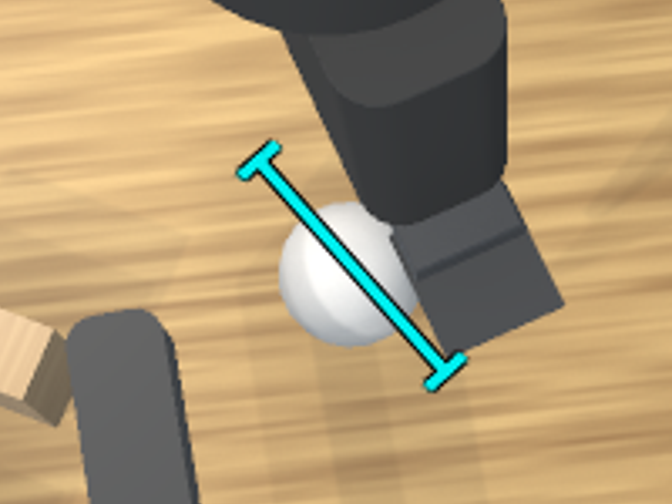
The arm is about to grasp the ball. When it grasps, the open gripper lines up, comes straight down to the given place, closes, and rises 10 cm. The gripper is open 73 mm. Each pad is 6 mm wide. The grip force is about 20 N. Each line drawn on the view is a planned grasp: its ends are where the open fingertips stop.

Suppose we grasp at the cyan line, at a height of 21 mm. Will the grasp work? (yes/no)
yes
